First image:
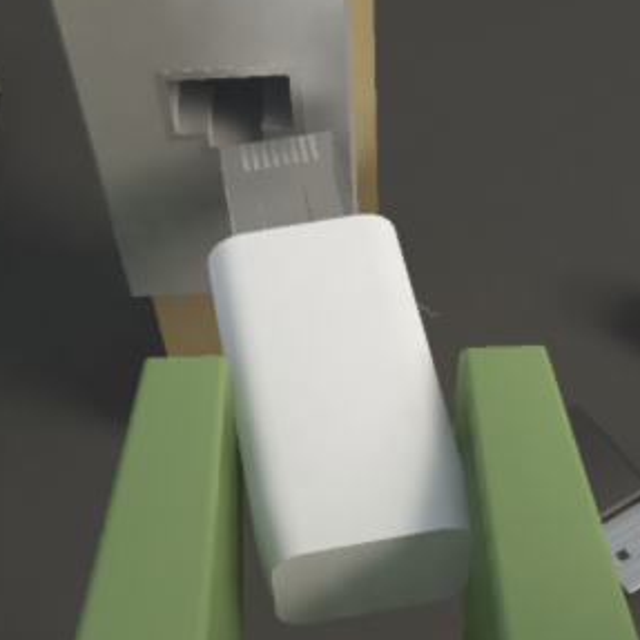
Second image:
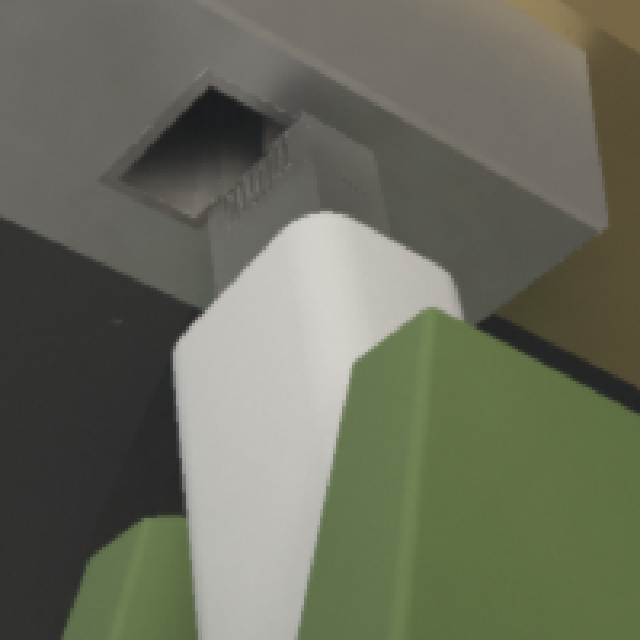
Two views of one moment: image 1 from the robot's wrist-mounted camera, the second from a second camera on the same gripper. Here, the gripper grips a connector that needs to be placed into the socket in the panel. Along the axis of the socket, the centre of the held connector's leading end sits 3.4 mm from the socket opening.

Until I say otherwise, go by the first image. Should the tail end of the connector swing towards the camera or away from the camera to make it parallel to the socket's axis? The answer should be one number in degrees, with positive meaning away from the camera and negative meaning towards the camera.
1

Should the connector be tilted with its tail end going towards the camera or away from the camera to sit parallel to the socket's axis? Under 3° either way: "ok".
ok

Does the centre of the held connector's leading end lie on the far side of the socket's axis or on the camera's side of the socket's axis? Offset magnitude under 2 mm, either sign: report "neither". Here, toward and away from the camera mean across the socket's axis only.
Far side

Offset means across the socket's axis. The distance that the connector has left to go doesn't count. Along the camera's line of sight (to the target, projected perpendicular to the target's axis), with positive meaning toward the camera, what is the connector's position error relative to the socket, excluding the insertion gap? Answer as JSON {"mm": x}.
{"mm": -4.4}

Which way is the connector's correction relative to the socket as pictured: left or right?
Left

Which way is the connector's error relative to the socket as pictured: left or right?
Right

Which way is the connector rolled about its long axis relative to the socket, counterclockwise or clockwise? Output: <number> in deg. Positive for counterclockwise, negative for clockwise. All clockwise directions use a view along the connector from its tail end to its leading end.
-1

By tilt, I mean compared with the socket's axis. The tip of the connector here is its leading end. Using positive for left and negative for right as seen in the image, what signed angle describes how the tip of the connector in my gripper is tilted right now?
10°

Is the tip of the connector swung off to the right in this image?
No.
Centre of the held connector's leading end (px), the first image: (277, 160)
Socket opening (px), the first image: (231, 104)
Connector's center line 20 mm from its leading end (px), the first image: (311, 310)
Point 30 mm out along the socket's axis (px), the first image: (223, 342)
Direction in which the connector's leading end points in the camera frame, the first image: [-0.18, -0.81, 0.56]
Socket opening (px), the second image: (202, 153)
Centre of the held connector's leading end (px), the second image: (289, 182)
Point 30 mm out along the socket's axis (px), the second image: (193, 485)
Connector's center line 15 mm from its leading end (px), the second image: (312, 321)
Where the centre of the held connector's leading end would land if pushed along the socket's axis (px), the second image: (288, 149)
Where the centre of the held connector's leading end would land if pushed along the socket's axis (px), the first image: (277, 137)
